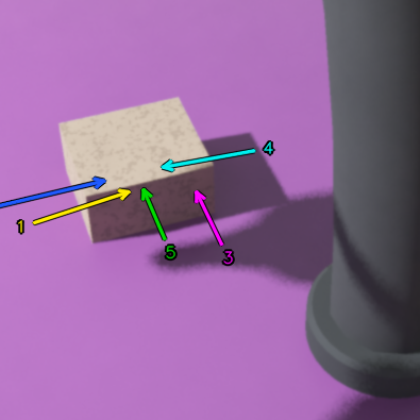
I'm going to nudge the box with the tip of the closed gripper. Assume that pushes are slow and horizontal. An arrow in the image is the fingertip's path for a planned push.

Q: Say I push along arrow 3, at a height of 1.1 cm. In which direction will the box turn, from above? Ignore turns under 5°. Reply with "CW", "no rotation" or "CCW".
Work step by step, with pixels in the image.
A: The push goes from (221, 244) to (196, 192).
In the image, it goes mostly up.
The center of mass is at (136, 168). Projected to the push's height, it's at (137, 178).
The push's line passes right of the center of mass.
Pushing up, right of the center of mass, turns it counterclockwise.
Answer: CCW
